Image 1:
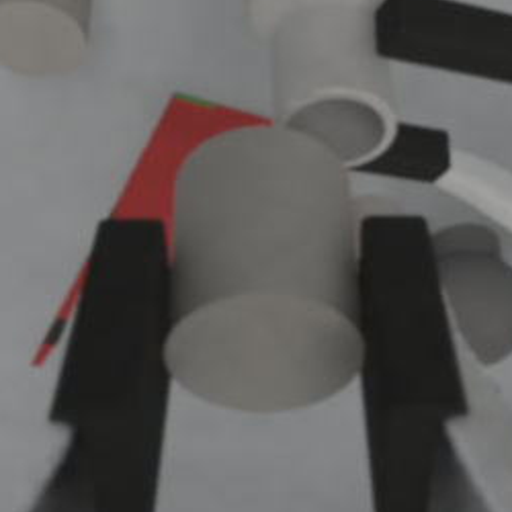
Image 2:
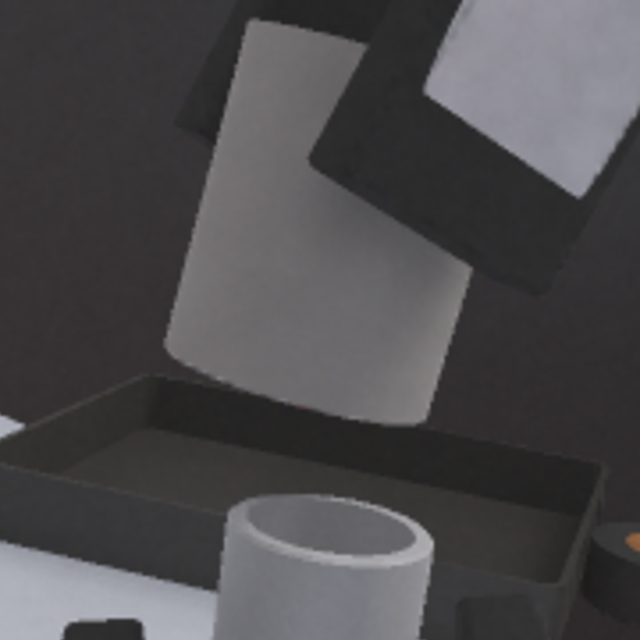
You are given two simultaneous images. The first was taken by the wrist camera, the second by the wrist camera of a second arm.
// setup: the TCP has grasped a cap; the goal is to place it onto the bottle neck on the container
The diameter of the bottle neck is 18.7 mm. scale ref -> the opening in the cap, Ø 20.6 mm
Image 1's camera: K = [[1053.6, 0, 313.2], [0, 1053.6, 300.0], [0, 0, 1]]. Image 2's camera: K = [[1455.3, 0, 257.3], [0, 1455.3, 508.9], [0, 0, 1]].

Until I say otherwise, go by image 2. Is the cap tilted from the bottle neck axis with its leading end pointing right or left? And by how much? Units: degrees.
8° left
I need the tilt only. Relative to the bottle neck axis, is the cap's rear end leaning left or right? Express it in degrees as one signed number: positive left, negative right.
-8
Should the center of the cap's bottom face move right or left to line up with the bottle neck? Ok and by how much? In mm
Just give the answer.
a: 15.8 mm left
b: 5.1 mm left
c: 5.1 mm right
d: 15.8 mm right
c
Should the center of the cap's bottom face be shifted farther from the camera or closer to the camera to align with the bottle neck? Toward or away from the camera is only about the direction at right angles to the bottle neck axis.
Closer
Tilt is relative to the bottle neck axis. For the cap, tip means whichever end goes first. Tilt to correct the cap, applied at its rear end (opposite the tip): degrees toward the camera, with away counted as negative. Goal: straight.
4°
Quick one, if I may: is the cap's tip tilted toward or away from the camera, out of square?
Toward
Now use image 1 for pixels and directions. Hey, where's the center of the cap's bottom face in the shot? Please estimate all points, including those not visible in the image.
[263, 191]
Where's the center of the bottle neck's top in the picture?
[334, 132]
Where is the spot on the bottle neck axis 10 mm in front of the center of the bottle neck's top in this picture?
[337, 185]
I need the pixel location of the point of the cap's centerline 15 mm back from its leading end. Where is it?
[264, 269]
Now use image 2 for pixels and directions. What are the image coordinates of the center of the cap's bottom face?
[294, 382]
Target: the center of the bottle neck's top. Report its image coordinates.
[331, 525]
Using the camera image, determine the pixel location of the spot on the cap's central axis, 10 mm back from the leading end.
[324, 278]
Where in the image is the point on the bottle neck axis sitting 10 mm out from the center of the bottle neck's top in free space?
[347, 417]
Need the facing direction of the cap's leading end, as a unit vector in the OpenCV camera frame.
[-0.27, 0.93, 0.24]
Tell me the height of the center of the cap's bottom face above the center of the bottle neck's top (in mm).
10.4
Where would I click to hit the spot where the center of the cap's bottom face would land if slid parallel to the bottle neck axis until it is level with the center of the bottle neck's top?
[280, 487]
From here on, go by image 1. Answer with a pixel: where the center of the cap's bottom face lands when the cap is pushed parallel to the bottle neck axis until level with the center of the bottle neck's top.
[262, 135]
